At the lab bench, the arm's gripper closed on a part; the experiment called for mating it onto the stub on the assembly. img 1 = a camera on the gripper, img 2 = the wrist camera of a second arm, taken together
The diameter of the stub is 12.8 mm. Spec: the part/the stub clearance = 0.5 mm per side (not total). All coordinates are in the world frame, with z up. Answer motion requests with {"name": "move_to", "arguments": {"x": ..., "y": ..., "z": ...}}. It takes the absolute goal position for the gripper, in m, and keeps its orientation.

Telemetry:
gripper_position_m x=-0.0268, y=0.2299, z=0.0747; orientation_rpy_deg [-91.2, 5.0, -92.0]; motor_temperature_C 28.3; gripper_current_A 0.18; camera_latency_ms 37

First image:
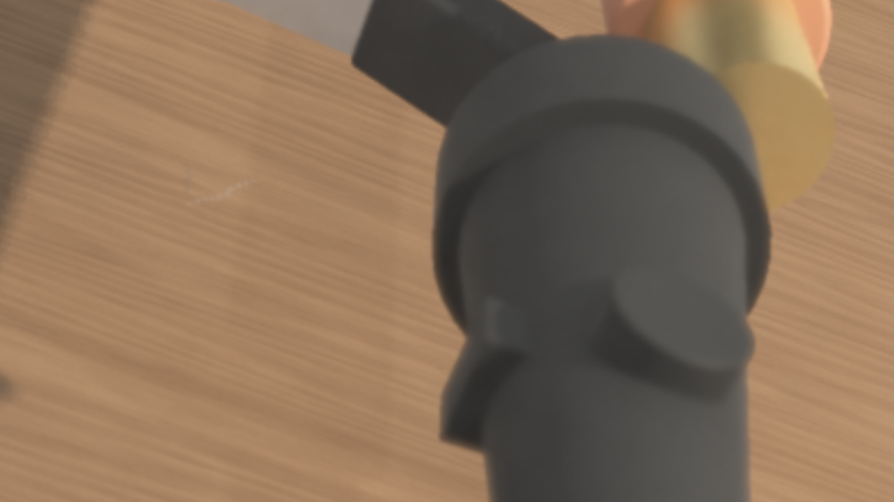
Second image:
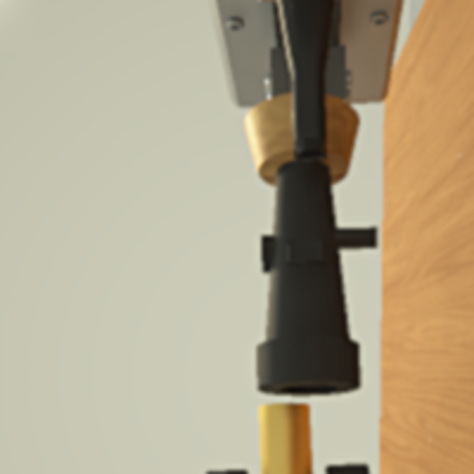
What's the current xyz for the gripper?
x=-0.0268, y=0.2299, z=0.0747
